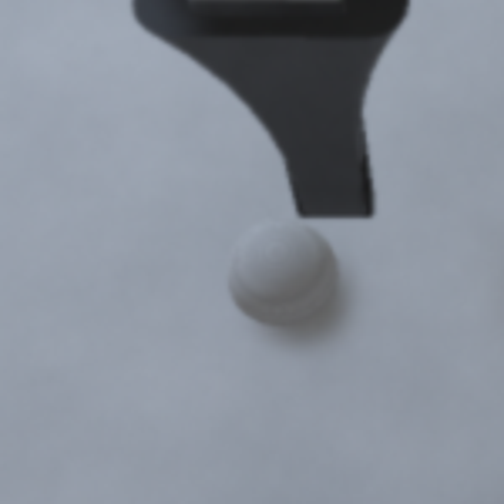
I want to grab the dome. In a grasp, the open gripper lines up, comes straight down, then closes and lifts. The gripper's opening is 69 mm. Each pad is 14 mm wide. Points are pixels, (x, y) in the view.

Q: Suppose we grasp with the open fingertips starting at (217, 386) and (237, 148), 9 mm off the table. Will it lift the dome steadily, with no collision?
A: No
